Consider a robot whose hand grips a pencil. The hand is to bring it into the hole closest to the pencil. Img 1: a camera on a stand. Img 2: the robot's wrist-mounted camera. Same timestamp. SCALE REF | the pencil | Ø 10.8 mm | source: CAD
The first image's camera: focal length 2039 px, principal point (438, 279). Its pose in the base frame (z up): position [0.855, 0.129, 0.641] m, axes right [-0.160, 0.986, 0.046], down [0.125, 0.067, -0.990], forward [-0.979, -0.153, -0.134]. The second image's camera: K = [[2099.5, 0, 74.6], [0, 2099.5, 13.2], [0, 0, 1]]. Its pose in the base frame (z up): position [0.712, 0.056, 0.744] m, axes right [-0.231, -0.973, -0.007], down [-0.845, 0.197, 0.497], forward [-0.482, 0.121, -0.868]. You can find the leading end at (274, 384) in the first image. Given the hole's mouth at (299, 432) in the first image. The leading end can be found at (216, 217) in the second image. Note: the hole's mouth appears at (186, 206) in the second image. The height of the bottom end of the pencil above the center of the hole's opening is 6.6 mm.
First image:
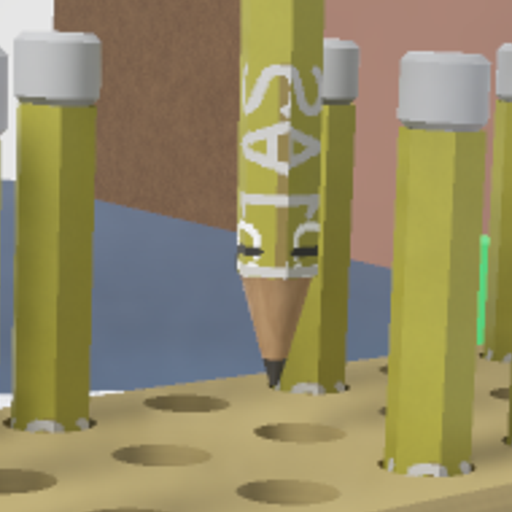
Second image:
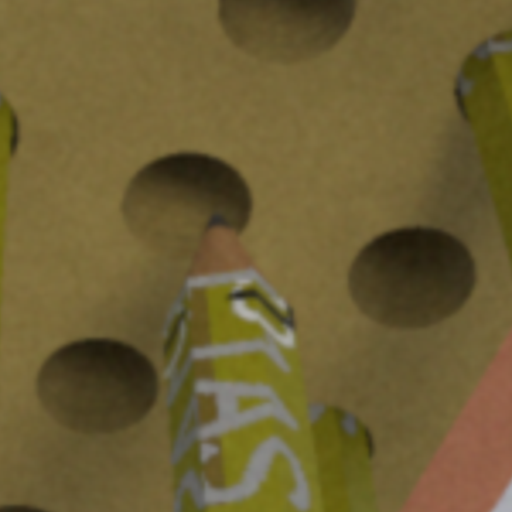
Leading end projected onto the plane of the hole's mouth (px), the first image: (272, 435)
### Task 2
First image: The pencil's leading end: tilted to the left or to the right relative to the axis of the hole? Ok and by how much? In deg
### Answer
1° right
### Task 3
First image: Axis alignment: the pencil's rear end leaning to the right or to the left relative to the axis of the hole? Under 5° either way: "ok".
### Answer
ok
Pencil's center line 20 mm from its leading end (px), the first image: (277, 229)
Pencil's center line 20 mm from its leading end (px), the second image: (232, 362)
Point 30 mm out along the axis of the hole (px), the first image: (308, 201)
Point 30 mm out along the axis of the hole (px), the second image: (201, 424)
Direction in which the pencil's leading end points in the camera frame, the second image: [0.00, -0.49, 0.87]
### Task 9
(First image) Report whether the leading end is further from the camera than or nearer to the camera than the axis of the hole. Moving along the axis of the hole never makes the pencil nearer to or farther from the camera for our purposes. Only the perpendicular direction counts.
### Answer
Nearer
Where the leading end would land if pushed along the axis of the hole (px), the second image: (212, 175)
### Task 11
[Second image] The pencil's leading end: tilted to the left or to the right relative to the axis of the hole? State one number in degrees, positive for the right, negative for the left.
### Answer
-1
